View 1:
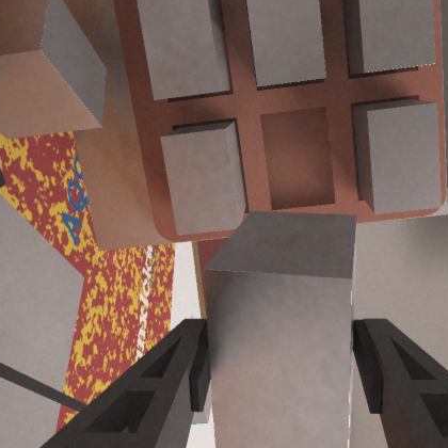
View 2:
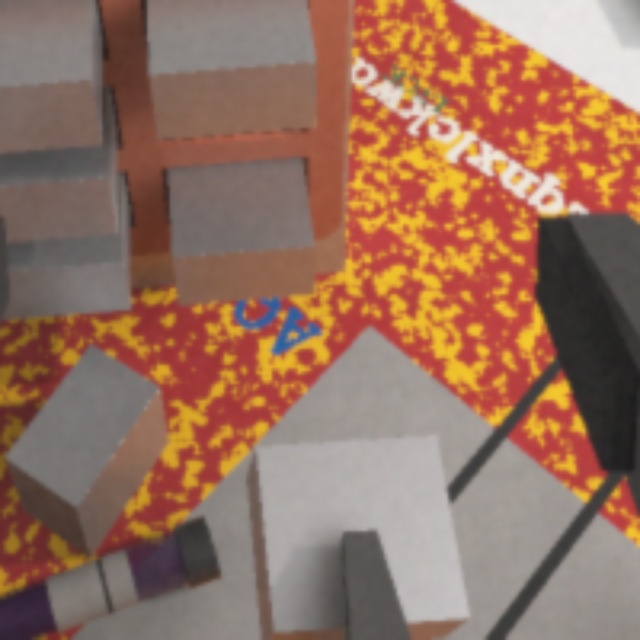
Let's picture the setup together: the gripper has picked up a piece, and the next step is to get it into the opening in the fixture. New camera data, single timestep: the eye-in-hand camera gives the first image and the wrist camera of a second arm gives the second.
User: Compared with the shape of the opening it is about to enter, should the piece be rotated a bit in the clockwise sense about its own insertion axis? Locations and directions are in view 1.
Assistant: No

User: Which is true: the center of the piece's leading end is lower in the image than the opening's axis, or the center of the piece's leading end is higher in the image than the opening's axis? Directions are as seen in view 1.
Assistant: lower

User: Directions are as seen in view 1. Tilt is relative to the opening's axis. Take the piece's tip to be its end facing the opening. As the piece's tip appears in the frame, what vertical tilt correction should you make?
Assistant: Tip tilted down

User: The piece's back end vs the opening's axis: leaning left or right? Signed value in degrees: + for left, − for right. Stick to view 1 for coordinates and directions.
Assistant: +10
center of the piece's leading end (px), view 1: [303, 289]
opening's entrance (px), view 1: [298, 159]
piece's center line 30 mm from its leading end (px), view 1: [281, 365]
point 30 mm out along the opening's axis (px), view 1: [301, 173]
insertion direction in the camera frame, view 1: [0.05, -0.23, 0.97]
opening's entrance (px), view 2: [231, 109]
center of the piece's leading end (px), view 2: [338, 456]
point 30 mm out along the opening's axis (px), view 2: [241, 204]
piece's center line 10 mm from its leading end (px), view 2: [345, 507]
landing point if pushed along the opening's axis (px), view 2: [290, 113]
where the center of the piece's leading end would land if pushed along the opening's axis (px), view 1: [292, 196]
